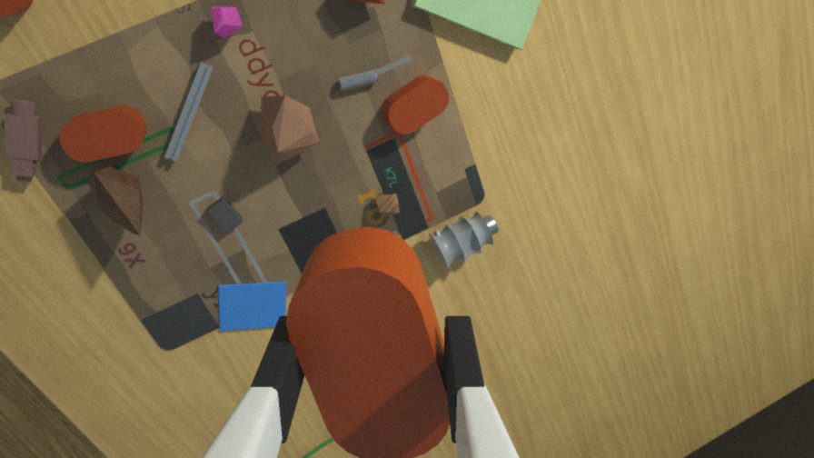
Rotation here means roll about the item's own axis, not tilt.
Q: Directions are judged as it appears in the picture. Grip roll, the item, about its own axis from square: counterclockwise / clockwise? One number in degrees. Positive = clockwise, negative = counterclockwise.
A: -16
